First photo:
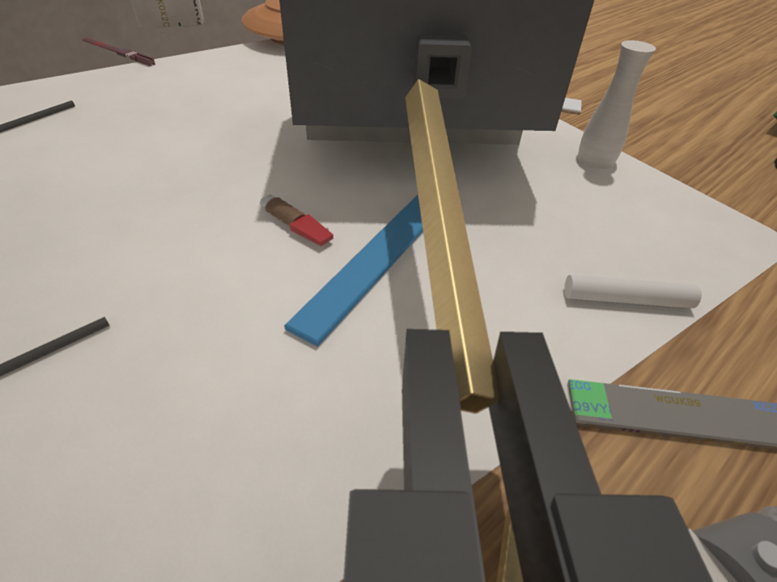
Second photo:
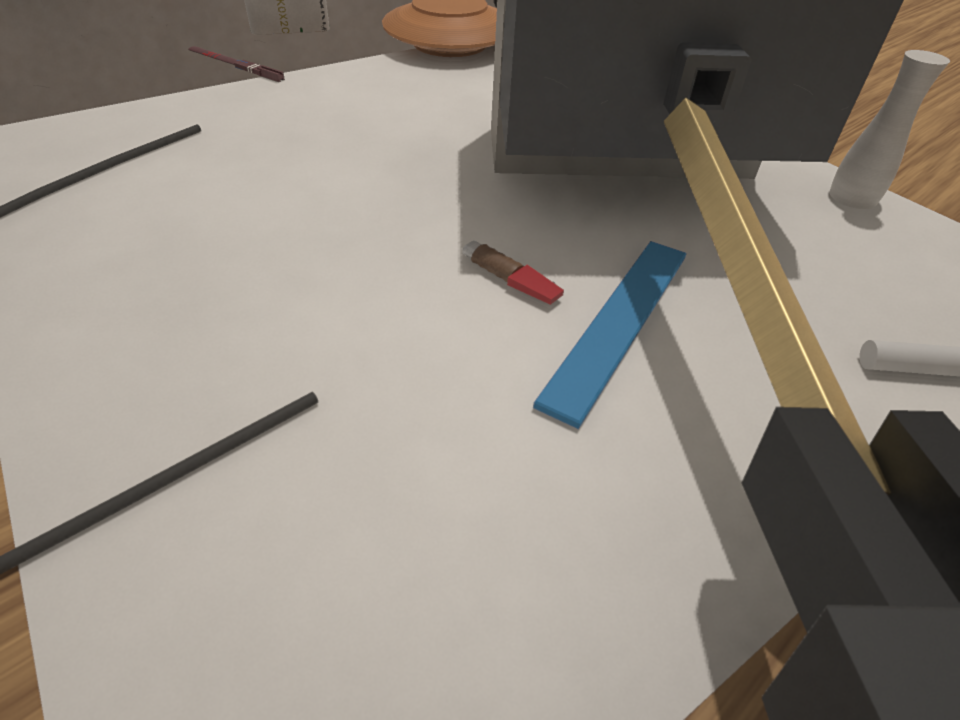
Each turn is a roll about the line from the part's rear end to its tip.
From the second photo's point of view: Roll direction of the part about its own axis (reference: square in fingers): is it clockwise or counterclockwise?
clockwise
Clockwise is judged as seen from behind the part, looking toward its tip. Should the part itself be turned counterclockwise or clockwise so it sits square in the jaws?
counterclockwise
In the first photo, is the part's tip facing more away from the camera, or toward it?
away
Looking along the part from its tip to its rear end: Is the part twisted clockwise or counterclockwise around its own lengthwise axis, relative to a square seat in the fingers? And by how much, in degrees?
30° counterclockwise
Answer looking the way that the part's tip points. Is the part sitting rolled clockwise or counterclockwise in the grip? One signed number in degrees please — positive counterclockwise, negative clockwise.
-30
